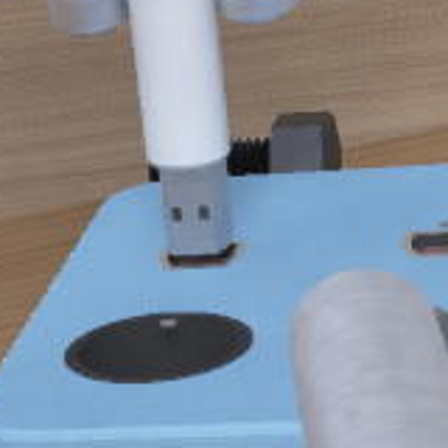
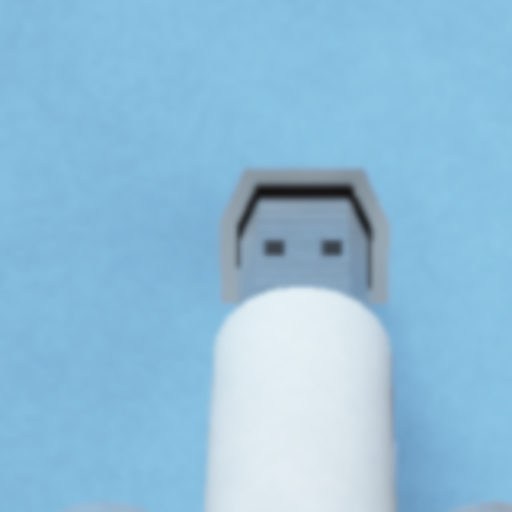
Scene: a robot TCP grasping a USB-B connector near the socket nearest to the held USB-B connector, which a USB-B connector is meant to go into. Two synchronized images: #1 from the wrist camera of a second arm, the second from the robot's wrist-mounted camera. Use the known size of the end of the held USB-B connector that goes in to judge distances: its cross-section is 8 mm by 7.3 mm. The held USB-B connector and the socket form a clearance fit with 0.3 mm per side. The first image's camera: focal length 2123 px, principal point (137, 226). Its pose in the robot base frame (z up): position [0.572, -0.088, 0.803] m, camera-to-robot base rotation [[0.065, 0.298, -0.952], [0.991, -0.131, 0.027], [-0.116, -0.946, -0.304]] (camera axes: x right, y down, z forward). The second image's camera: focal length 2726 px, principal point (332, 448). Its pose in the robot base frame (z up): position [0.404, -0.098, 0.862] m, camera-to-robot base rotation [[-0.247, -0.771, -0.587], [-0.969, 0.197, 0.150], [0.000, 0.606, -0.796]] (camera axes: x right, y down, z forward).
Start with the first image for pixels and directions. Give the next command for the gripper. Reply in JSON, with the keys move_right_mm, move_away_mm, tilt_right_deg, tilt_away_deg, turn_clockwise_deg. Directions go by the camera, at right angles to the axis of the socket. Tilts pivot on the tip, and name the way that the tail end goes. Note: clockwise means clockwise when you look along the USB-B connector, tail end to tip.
{"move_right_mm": 0.0, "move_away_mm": -0.1, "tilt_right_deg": 0, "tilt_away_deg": 0, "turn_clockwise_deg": 0}
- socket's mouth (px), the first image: (200, 255)
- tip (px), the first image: (199, 246)
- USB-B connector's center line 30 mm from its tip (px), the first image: (173, 18)
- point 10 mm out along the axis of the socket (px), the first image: (192, 181)
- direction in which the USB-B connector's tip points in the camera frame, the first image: [0.12, 0.95, 0.30]
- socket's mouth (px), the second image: (304, 236)
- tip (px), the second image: (304, 247)
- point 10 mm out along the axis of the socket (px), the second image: (303, 326)
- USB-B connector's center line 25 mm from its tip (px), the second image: (300, 492)
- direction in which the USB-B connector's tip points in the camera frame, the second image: [0.00, -0.61, 0.80]
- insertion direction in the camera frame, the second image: [0.00, -0.61, 0.80]
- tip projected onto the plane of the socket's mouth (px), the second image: (304, 237)
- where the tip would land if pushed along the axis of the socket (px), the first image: (200, 255)
